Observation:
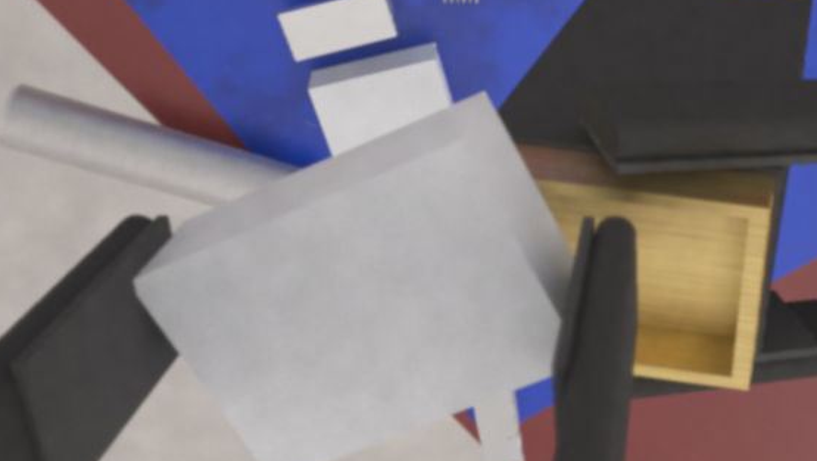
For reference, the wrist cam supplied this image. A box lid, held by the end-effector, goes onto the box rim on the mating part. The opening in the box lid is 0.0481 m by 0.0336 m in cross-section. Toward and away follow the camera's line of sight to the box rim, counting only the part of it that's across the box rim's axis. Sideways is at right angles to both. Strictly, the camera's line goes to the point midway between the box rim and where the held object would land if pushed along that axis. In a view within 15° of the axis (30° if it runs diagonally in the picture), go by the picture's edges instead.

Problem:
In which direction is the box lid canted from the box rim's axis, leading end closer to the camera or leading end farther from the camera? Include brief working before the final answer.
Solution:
If it were straight, the box lid would be seen about 35° from end-on
It's seen about 30° from end-on
Its rear end leans 35 - 30 = 5° closer to the camera, so its leading end points farther from the camera
So: farther
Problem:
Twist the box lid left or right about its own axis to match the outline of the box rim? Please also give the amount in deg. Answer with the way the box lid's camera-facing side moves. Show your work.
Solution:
Across its leading end, its midline runs from [331, 156] to [451, 352]
Matched to the box rim, that would run from [390, 147] to [397, 360]
So it's rolled about 28° left
So: 28° right
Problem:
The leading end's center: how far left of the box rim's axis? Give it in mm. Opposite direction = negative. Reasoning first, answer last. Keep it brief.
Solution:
Leading end at [394, 258], box rim at [609, 283]
Gap along the axis ≈ 5.7 mm
Pushed straight on, it lands at [407, 241]
Its miss has a component of 196.0 px left
Scale that way ≈ 6.37 px/mm
Offset = 196.0 / 6.37 = 30.8 mm
So: 30.8
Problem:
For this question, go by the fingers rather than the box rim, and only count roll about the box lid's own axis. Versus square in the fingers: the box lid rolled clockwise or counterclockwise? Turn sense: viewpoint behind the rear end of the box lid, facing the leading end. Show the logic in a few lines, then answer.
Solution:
Across its leading end, its midline runs from [331, 156] to [451, 352]
Square in the fingers, that would run from [381, 146] to [406, 360]
So it's rolled about 24° counterclockwise
So: counterclockwise
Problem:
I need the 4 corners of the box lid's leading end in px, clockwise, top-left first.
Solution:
[185, 219], [485, 90], [596, 295], [313, 406]
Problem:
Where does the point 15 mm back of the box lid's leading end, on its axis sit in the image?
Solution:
[369, 305]
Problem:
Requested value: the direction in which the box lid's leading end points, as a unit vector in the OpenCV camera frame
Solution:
[-0.01, -0.42, 0.91]
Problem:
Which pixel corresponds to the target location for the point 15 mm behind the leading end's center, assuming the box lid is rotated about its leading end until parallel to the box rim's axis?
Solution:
[356, 307]
